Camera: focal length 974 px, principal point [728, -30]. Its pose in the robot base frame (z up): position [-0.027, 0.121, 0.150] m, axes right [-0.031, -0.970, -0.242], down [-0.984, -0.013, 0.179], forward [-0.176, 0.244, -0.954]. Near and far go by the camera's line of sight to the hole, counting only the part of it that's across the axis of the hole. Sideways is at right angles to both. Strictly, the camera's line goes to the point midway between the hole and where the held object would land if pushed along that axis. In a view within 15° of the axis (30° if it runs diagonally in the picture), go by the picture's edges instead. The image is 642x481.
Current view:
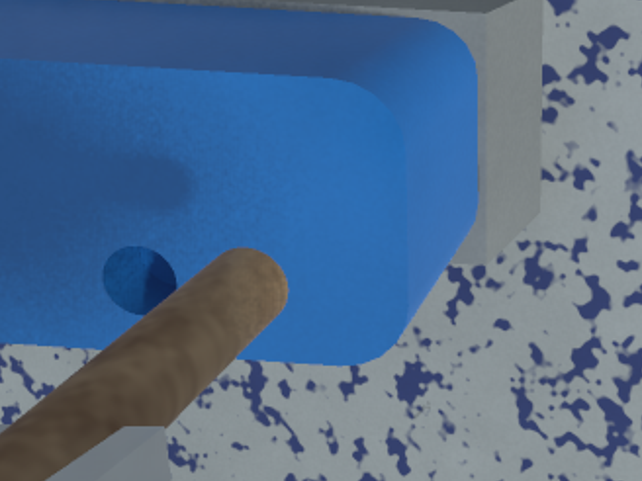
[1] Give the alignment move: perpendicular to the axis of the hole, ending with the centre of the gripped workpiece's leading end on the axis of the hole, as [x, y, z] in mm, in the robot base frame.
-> [-10.4, 25.8, 5.2]
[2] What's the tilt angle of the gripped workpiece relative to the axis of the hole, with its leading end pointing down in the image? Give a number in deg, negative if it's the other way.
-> 1
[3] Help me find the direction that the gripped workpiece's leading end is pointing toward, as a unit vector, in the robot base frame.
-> [0.02, 0.17, -0.99]
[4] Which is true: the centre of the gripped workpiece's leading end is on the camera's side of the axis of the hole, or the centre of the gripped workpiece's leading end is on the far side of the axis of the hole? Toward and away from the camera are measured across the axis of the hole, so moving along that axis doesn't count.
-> camera's side
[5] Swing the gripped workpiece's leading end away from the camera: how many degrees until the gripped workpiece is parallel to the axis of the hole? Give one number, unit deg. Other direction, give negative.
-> 2
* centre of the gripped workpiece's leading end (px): [248, 285]
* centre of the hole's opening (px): [139, 280]
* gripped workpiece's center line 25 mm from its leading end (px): [69, 448]
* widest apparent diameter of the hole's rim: 77 px
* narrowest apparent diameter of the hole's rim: 66 px
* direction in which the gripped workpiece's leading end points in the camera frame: [0.08, -0.19, 0.98]
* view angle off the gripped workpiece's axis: 41 degrees
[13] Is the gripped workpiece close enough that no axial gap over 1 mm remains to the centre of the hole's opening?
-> no
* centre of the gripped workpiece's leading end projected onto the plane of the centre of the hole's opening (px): [333, 201]
